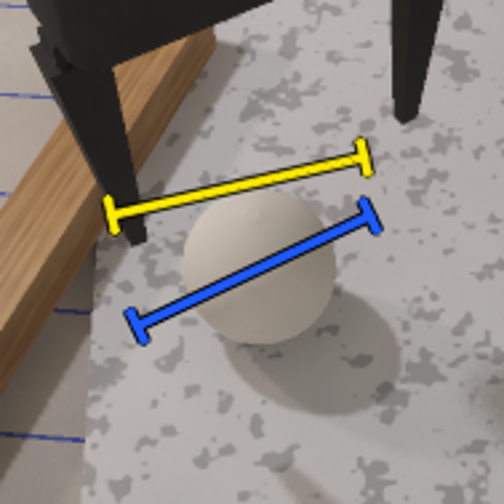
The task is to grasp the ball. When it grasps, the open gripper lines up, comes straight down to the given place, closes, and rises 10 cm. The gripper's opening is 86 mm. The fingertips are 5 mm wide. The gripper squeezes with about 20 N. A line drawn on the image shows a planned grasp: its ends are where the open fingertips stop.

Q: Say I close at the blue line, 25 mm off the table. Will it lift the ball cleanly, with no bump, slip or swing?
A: Yes.
